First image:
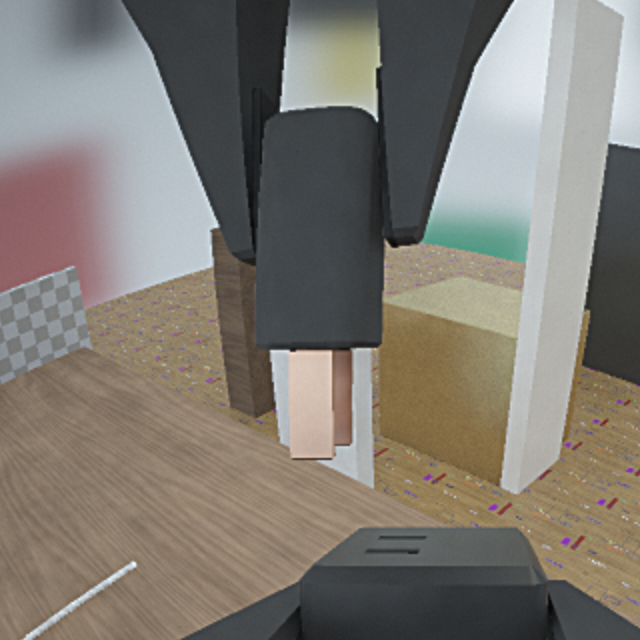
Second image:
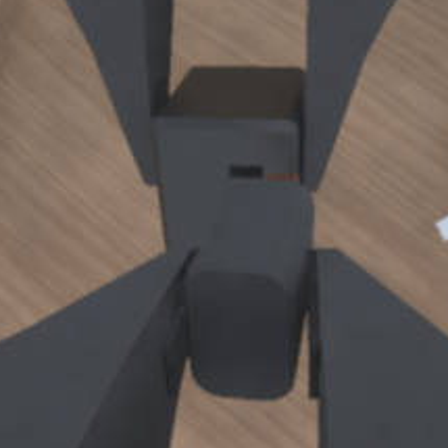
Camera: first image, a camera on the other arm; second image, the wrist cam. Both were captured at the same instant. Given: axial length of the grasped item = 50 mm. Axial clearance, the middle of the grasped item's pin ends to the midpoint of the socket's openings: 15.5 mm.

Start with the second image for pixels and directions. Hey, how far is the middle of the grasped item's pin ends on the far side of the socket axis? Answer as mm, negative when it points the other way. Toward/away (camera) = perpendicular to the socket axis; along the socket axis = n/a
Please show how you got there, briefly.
The second image: tip at (282, 204), socket at (246, 195)
The first image: tip at (323, 452), socket at (397, 543)
Let g be the gap along the axis, d the offset away from the second image's camera, and s the offset to the right in the second image
s ≈ 8.4 mm
In the second image it looks -0.3 mm out along the axis: 0.52 g + 0.85 d - 0.05 s = -0.3
In the first image it looks 14.3 mm out along the axis: 0.98 g + 0.16 d + 0.06 s = 14.3
Solving: g = 15.6 mm, d = -9.4 mm
Final answer: -9.4
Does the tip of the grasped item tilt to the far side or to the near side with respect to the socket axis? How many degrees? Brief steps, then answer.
Tip at (282, 204)
30 mm back along its center line: (260, 272)
If it were straight, that would be at (266, 293)
The difference has a component of 17.8 px to the near side
At about 4.56 px/mm, that's 17.8 / 4.56 = 3.9 mm
Its rear end leans asin(3.9 / 30) = 7° that way, so its tip points to the far side
Final answer: 7° to the far side
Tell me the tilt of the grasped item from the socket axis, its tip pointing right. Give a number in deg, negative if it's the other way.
4
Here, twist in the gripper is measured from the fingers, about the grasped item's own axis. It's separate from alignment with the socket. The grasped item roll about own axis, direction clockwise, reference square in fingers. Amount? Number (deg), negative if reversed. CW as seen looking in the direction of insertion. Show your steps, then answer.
Across its tip, its midline runs from (268, 204) to (297, 205)
Square in the fingers, that would run from (268, 204) to (297, 205)
So it's rolled about 0°
Final answer: 0
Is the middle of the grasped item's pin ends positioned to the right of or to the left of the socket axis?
Right
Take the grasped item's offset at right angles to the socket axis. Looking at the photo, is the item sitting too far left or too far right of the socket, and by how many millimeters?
Too far right, 8.4 mm
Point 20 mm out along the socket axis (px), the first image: (395, 422)
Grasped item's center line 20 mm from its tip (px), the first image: (323, 320)
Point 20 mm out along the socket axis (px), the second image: (233, 242)
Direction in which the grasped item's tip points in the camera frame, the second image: [0.10, -0.37, 0.92]
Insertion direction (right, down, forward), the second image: [0.07, -0.50, 0.86]
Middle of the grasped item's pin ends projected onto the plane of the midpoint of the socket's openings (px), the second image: (288, 170)
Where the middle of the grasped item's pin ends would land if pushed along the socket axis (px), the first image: (327, 552)
